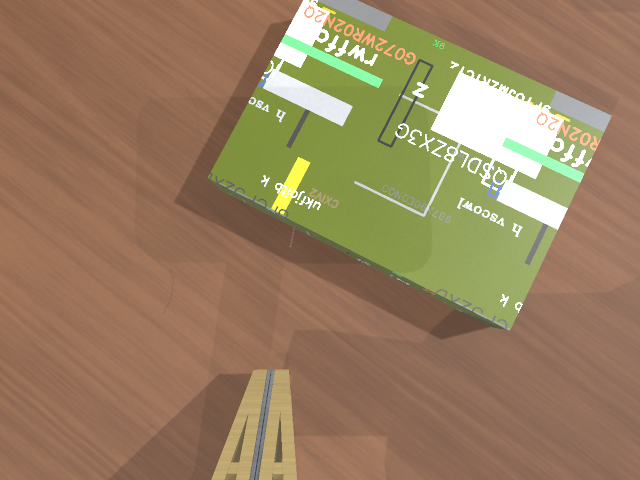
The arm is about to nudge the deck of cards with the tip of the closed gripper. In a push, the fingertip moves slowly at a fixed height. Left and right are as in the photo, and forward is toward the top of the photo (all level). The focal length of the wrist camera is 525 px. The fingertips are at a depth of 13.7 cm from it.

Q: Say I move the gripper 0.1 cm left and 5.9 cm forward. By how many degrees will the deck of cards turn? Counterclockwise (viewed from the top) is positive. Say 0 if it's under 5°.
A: -19

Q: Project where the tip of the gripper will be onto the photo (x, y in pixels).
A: [271, 161]
